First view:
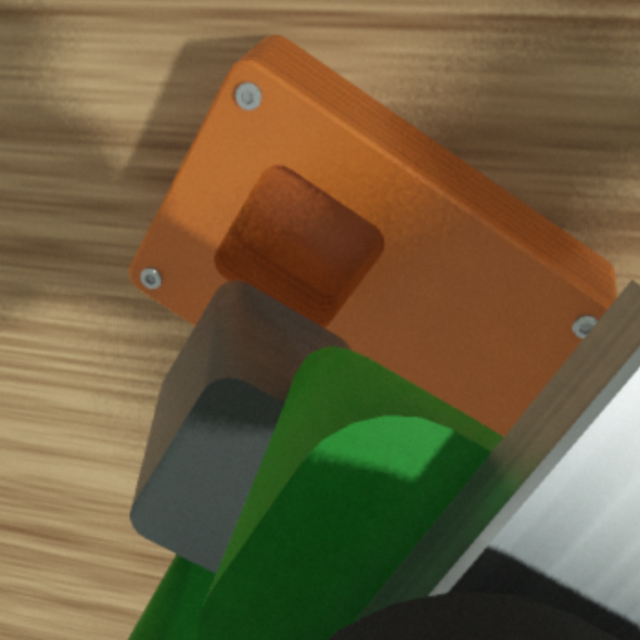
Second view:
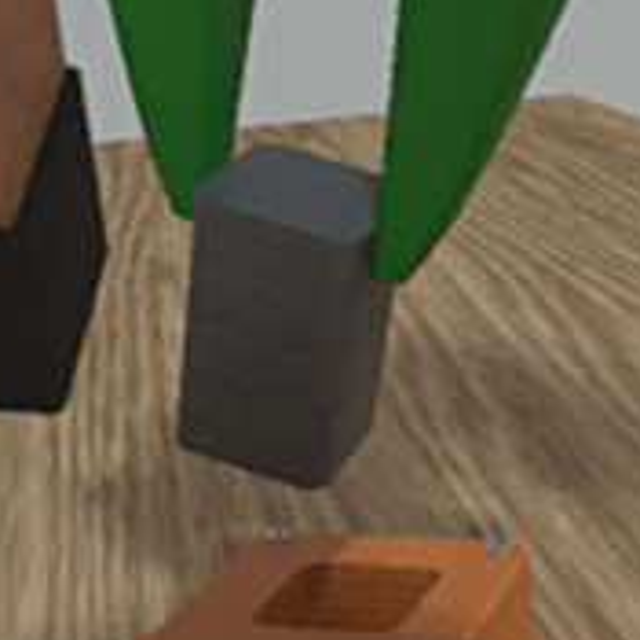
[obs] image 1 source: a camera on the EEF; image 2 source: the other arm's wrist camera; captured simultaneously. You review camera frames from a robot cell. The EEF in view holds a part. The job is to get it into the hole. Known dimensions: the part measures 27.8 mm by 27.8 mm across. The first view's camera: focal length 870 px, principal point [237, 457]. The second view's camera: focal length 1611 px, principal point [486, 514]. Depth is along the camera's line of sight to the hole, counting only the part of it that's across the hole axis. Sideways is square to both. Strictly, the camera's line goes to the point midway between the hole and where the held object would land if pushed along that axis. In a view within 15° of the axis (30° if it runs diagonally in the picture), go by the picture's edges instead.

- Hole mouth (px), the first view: [296, 253]
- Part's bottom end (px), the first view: [254, 374]
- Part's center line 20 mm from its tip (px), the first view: [255, 420]
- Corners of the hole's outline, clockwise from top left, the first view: [271, 155], [393, 238], [318, 339], [206, 266]
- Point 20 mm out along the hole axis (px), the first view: [270, 298]
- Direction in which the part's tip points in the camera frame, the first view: [0.02, -0.46, 0.89]
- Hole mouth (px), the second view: [347, 595]
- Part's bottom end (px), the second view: [276, 431]
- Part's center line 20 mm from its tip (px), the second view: [289, 329]
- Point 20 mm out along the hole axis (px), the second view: [336, 491]
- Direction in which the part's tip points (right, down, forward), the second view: [-0.18, 0.81, 0.55]
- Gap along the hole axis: 33 mm
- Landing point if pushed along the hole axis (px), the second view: [298, 604]
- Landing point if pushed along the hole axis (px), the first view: [297, 293]
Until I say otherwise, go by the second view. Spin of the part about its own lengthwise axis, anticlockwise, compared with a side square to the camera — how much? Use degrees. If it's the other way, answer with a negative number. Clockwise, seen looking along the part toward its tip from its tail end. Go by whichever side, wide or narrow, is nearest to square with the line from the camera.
-20
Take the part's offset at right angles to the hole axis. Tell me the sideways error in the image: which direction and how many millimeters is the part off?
Left, 9 mm
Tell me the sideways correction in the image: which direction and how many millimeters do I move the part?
Right, 9 mm
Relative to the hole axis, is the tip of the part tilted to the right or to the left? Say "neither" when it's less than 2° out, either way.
Left
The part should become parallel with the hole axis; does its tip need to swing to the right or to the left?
Right
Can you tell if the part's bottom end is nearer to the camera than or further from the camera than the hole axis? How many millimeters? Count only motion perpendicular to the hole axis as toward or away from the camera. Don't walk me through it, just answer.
1 mm nearer
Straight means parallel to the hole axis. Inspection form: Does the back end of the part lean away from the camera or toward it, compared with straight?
The back end leans 15° toward the camera.
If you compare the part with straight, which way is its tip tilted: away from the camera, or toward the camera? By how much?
Away from the camera, 15 degrees
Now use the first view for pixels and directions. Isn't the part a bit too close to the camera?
No
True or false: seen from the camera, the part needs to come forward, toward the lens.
True
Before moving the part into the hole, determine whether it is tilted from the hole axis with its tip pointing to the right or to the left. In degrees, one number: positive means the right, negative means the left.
-10
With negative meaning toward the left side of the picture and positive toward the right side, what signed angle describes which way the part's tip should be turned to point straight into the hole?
+10°
